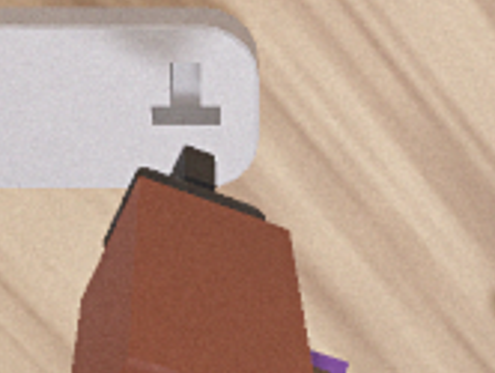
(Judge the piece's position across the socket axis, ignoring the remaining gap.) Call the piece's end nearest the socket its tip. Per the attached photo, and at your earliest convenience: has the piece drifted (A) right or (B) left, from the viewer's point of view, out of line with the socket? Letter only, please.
A

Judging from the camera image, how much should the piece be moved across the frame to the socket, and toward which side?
1.1 mm toward the left

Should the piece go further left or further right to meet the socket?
left

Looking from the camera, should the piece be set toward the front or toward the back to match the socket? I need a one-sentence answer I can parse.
It should be set toward the back.

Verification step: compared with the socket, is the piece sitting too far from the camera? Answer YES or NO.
NO

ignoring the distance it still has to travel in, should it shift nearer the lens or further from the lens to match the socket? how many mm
further from the lens, 0.8 mm

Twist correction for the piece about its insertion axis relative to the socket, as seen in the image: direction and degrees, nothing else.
counterclockwise 25°

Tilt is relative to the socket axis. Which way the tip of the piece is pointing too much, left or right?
It points too much to the left.

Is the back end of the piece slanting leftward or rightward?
It slants rightward.

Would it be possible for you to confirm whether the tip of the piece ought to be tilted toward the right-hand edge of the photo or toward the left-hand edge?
It ought to be tilted toward the right-hand edge.

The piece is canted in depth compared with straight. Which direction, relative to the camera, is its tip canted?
Away from the camera
